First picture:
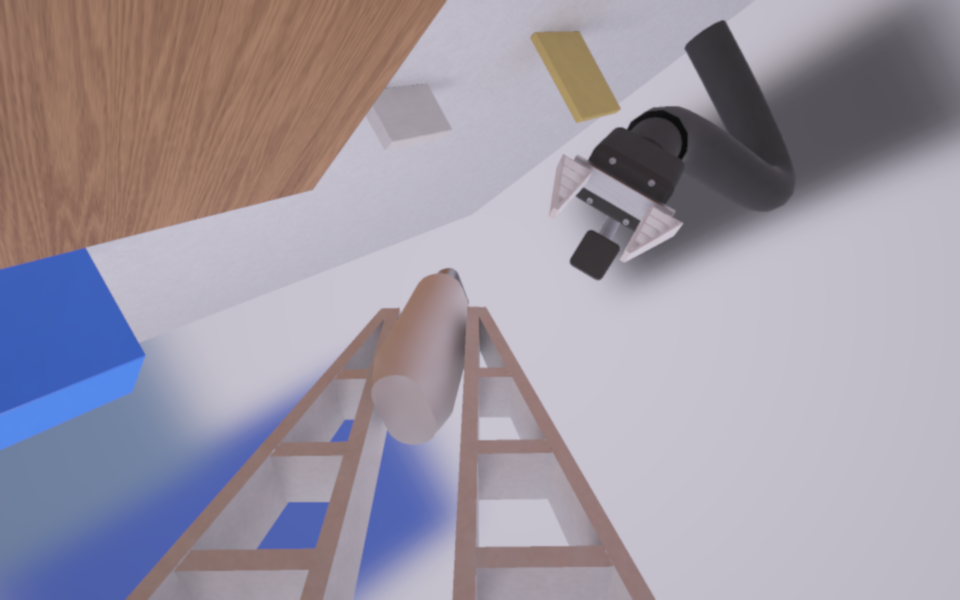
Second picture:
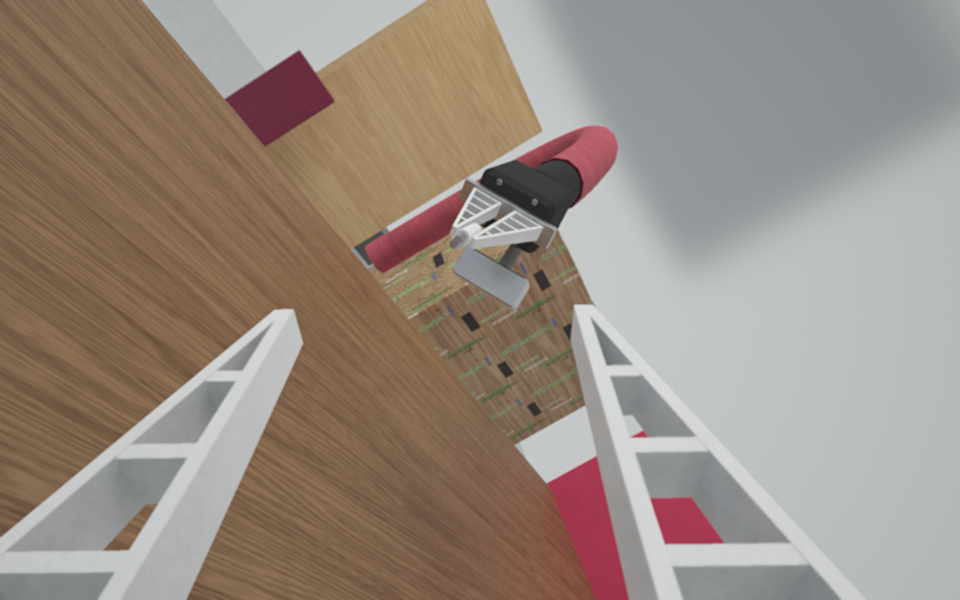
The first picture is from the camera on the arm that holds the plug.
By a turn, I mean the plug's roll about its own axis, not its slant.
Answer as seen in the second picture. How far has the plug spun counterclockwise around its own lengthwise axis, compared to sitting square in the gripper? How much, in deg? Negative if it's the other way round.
-18

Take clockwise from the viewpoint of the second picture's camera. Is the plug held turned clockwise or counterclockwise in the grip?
clockwise

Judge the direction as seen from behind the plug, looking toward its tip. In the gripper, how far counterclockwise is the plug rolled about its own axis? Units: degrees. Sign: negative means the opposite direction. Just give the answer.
18
